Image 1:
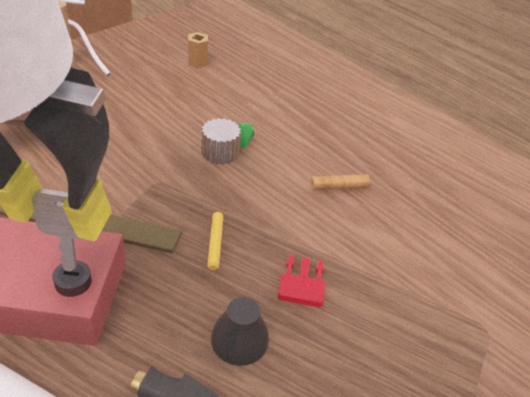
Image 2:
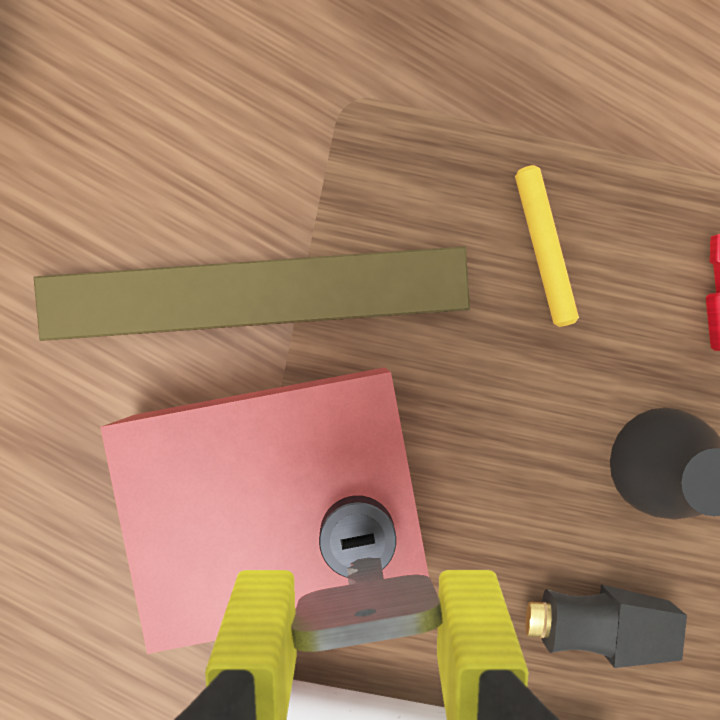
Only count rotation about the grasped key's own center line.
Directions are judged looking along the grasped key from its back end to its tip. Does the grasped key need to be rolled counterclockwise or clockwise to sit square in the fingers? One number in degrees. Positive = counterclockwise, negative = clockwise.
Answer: -9.1
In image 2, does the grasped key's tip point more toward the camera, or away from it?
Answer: away
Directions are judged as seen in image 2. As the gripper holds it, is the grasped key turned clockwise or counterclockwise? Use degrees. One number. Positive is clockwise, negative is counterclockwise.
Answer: -9.1
